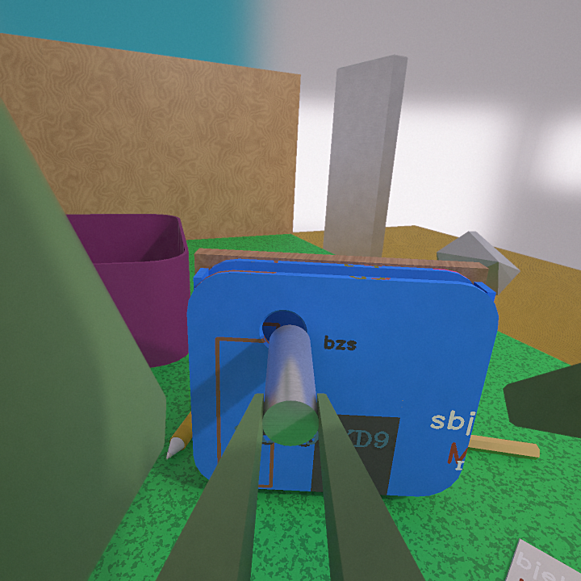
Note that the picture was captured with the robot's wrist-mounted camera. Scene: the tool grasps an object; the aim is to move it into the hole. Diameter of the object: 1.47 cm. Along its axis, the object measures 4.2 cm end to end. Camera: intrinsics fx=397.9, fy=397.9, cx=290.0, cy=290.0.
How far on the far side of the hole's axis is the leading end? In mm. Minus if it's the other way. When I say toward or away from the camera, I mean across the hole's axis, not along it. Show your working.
Leading end at (289, 343), hole at (283, 331)
Gap along the axis ≈ 3.8 mm
Pushed straight in, it lands at (289, 338)
Its miss has a component of 6.2 px farther from the camera
Scale that way ≈ 2.48 px/mm
Offset = 6.2 / 2.48 = 2.5 mm
So: 2.5

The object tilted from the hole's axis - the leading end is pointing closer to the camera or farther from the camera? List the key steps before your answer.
If it were straight, the object would be seen about 28° from end-on
It's seen about 30° from end-on
Its back end leans 30 - 28 = 2° farther from the camera, so its leading end points closer to the camera
So: Closer

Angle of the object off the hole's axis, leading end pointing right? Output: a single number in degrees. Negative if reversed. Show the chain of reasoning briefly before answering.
Leading end at (289, 343)
30 mm back along its center line: (290, 395)
If it were straight, that would be at (287, 393)
The difference has a component of 2.6 px right
At about 3.52 px/mm, that's 2.6 / 3.52 = 0.7 mm
Its back end leans asin(0.7 / 30) = 1° that way, so its leading end points left
So: -1
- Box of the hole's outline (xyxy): [261, 311, 304, 350]
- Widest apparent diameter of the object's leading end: 41 px
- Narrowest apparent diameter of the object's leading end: 36 px
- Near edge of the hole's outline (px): (284, 311)
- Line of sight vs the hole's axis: 26°
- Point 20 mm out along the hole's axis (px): (281, 359)
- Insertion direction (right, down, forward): [0.02, -0.35, 0.94]
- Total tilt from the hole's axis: 2°
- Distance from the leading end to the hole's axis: 3.6 mm
